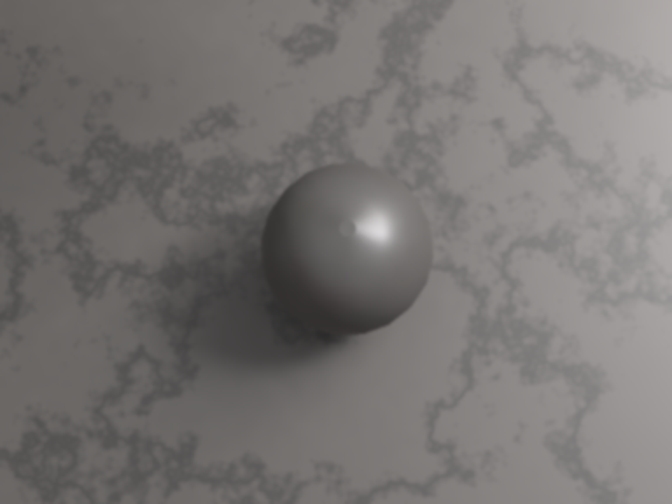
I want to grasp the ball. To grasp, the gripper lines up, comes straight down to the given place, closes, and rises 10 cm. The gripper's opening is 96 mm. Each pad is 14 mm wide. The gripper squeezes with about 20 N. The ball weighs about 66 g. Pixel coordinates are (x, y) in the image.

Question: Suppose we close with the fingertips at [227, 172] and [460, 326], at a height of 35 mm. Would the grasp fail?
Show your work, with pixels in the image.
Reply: Way in: clear.
The fingers overlap it by 24 mm from their tips.
Width at the pads: 56 mm
Once gripped, the pads press on it about 10° from head-on.
Weight: about 66 g
Center of mass: [347, 249], 2 mm horizontally from the middle of where it's gripped
The pads can hold that.
Answer: No.
